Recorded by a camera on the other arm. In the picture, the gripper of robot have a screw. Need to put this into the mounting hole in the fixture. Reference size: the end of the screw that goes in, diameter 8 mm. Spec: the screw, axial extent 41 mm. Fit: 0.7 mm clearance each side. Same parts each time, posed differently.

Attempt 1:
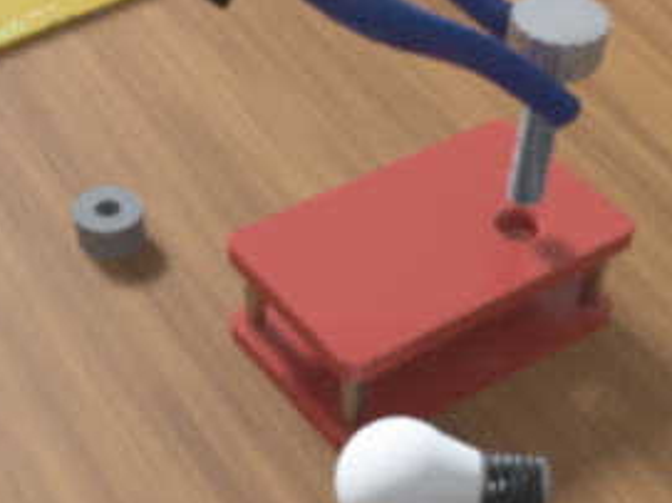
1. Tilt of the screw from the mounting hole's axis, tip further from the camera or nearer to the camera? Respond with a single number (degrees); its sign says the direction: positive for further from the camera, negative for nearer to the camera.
0
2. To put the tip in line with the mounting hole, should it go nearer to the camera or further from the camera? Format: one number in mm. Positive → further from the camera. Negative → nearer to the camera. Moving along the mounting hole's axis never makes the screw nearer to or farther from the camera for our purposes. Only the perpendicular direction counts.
0.0
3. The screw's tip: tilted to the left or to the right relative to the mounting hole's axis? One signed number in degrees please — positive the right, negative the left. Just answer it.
0
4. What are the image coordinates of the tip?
(525, 196)
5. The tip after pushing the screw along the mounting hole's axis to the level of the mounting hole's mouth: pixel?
(519, 224)

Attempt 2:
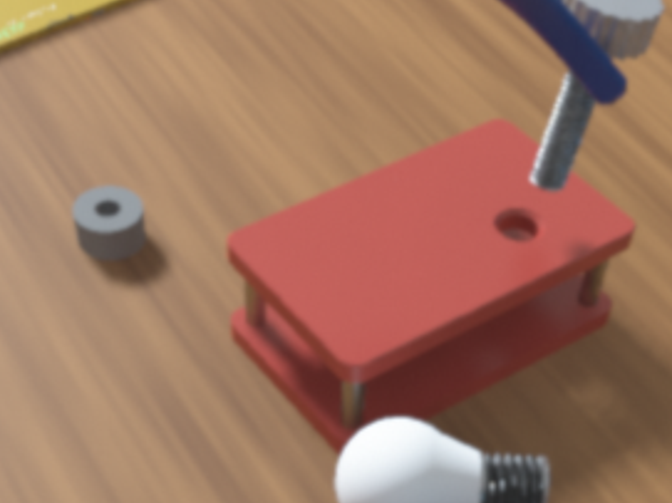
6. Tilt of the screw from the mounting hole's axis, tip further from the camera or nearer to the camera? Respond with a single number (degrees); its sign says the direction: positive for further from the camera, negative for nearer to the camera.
-6
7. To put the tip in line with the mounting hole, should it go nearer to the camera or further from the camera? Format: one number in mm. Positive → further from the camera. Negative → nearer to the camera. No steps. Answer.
-2.2
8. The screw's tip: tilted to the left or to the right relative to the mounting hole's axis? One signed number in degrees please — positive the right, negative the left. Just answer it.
-7
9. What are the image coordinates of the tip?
(547, 182)
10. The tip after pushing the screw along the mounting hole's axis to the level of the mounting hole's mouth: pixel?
(539, 221)

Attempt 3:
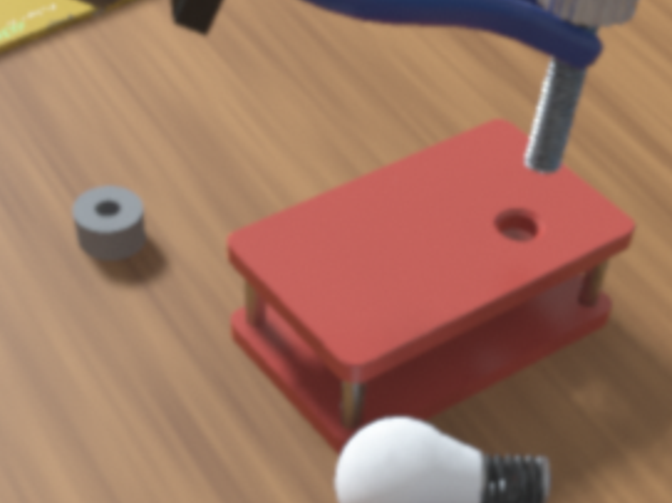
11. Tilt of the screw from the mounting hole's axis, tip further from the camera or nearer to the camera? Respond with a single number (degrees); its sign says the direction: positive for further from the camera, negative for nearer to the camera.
-9
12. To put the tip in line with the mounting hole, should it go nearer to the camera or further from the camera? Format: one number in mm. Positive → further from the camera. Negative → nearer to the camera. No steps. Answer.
0.1
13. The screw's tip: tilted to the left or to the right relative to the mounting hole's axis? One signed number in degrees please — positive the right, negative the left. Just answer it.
-3
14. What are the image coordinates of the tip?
(542, 165)
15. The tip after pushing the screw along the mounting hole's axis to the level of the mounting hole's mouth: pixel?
(529, 226)

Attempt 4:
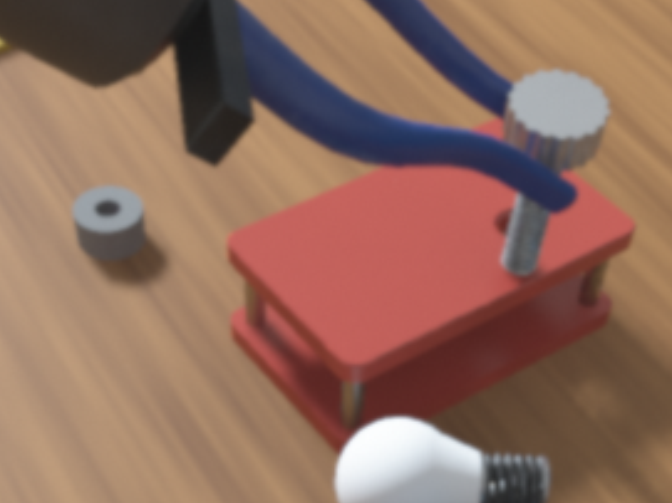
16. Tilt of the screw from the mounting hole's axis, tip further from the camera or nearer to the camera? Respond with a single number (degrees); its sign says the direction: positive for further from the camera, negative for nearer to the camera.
5
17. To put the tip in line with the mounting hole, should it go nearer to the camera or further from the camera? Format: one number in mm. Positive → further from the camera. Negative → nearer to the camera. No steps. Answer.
13.9
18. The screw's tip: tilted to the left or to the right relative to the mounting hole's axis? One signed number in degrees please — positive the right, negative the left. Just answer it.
-2
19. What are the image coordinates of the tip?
(519, 262)
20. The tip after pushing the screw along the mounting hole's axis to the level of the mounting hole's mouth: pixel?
(518, 266)

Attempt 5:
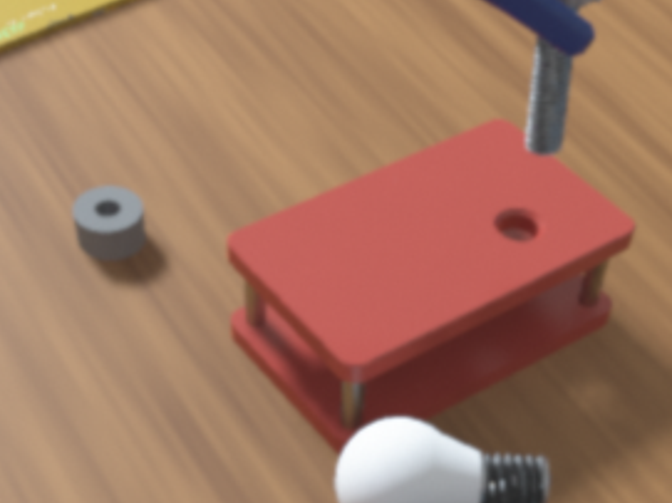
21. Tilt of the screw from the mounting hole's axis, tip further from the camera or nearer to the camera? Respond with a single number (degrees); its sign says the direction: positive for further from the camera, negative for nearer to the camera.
-4
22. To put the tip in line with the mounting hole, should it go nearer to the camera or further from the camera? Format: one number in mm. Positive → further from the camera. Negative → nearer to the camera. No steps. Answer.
0.5
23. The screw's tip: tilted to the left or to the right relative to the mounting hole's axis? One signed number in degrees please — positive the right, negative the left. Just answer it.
5
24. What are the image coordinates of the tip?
(544, 146)
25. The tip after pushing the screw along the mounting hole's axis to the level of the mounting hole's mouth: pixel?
(527, 227)

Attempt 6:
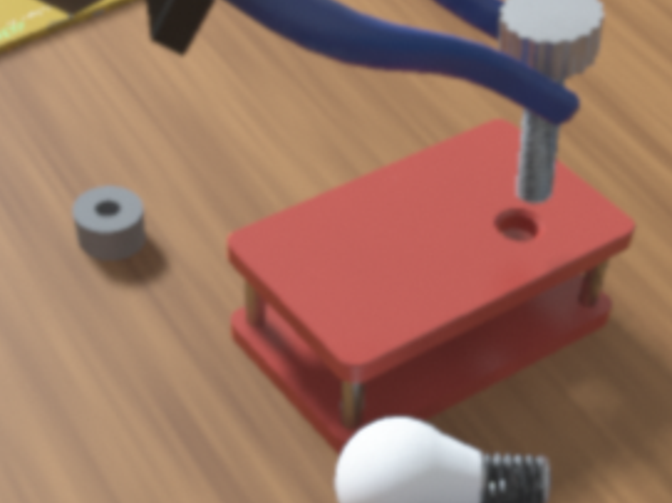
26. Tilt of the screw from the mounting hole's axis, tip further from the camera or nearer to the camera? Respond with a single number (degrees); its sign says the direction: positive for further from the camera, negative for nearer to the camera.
3
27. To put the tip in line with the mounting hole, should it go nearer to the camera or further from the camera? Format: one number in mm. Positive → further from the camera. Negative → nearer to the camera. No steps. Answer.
3.6
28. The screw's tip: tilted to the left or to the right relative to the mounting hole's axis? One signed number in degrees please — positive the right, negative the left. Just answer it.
5
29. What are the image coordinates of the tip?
(534, 193)
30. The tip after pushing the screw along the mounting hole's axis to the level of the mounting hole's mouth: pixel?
(525, 236)

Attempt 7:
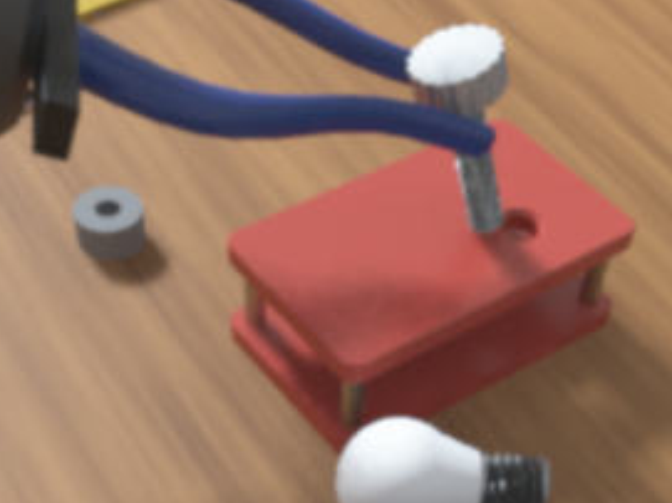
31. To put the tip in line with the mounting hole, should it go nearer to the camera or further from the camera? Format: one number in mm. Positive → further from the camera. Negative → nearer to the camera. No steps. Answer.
2.9
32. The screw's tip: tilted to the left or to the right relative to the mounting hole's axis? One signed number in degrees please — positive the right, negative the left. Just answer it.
16
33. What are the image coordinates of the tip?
(486, 222)
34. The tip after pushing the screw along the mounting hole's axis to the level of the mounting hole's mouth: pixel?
(485, 227)

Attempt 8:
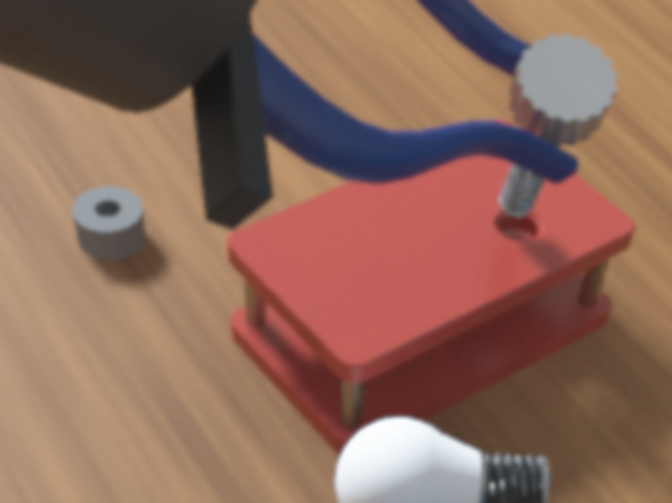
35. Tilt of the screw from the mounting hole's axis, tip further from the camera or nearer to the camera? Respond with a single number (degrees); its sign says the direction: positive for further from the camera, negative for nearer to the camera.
18
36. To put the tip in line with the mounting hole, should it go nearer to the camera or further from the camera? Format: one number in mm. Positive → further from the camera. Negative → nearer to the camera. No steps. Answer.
0.6
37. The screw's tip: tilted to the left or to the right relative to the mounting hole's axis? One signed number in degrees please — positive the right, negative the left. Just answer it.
-7
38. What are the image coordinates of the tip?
(516, 202)
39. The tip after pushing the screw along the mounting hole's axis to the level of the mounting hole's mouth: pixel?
(512, 225)
